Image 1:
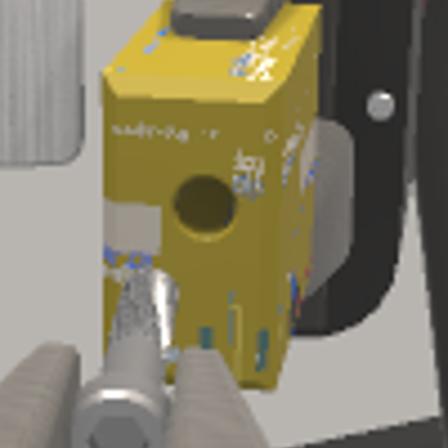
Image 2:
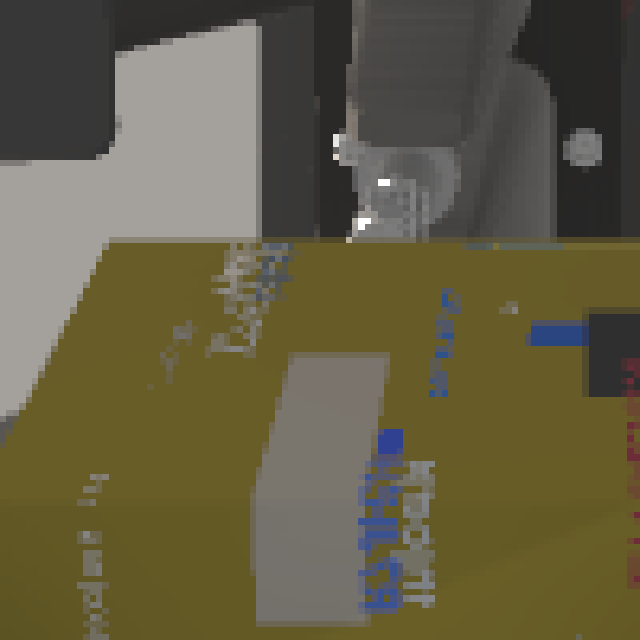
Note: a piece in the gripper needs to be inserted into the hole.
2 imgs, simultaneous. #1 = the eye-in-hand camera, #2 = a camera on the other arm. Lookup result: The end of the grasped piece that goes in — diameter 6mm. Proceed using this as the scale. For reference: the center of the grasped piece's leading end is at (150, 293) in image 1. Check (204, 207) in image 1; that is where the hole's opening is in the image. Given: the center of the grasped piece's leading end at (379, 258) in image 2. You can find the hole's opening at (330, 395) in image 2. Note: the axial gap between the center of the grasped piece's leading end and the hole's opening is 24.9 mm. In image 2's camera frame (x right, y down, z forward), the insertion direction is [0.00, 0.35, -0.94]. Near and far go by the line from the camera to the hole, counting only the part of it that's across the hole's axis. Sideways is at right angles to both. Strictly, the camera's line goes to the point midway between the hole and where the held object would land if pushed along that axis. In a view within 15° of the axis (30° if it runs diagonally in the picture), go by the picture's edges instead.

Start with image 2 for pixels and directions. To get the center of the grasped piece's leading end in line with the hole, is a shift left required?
yes
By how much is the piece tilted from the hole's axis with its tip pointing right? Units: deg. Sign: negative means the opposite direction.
-2
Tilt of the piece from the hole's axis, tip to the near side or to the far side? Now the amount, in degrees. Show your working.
Tip at (379, 258)
30 mm back along its center line: (404, 186)
If it were straight, that would be at (402, 153)
The difference has a component of 30.3 px to the far side
At about 10.68 px/mm, that's 30.3 / 10.68 = 2.8 mm
Its back end leans asin(2.8 / 30) = 5° that way, so its tip points to the near side
Answer: near side, 5 degrees
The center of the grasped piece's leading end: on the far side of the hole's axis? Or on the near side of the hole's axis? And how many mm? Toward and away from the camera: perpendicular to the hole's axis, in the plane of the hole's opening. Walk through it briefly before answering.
Image 2: tip at (379, 258), hole at (330, 395)
Image 1: tip at (150, 293), hole at (204, 207)
Let g be the gap along the axis, d the offset away from image 2's camera, and s the offset to the right in image 2
s ≈ 1.4 mm
In image 2 it looks 11.4 mm out along the axis: 0.37 g - 0.93 d + 0.01 s = 11.4
In image 1 it looks -1.0 mm across the axis (right is positive): 0.79 d + 0.61 s = -1.0
Solving: g = 24.9 mm, d = -2.3 mm
Answer: near side, 2.3 mm
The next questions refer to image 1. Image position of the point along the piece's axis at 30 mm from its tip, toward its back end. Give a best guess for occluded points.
(125, 408)
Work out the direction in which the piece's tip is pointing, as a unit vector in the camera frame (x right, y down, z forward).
[0.04, -0.36, 0.93]
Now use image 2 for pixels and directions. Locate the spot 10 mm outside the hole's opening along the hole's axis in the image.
(342, 347)
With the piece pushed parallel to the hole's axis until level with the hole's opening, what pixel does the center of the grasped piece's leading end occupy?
(356, 369)
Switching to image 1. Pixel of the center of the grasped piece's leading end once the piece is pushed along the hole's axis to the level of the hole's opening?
(187, 222)
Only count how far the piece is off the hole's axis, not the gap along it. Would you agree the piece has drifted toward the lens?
No
